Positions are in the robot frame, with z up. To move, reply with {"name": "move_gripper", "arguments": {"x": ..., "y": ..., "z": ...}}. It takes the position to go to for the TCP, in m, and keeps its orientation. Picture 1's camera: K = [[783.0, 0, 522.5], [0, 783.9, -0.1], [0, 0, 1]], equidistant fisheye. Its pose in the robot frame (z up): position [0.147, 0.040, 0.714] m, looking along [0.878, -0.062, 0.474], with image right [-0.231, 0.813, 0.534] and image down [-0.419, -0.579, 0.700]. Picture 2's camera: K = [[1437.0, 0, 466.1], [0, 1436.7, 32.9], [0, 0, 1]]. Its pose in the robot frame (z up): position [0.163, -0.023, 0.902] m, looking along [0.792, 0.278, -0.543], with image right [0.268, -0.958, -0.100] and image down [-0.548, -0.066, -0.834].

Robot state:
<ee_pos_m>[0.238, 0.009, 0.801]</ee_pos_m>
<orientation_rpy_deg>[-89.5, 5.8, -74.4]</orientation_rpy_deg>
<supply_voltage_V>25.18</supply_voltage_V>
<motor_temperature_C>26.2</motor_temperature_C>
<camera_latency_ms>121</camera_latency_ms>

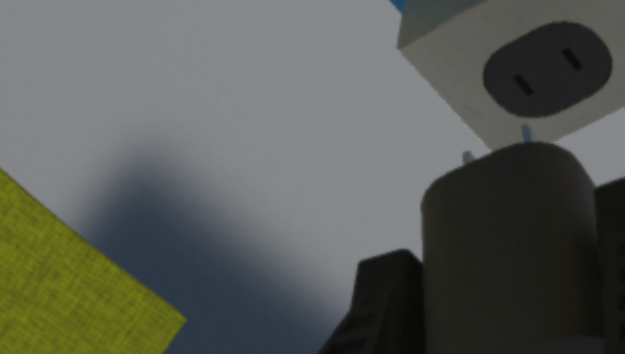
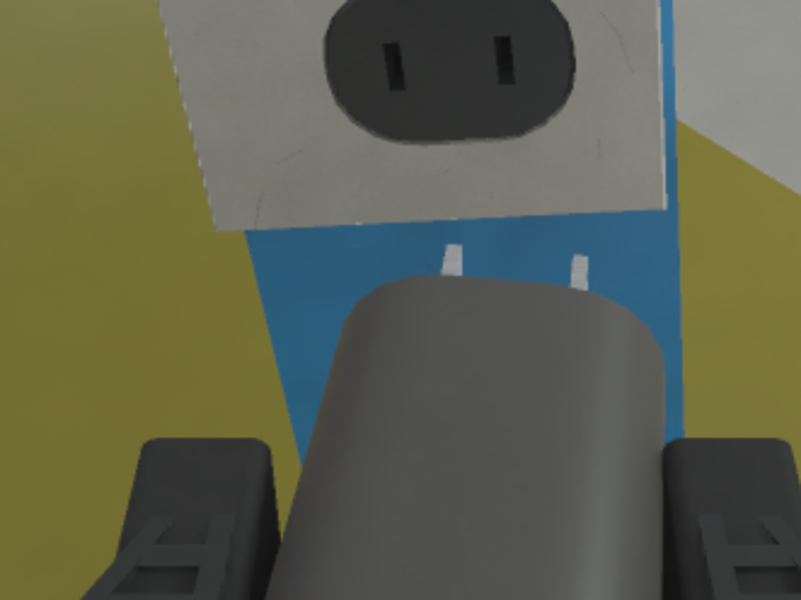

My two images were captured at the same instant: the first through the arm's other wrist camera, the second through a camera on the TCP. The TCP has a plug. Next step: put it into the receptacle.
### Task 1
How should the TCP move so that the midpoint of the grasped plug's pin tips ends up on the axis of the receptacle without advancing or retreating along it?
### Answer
{"name": "move_gripper", "arguments": {"x": 0.236, "y": 0.016, "z": 0.809}}
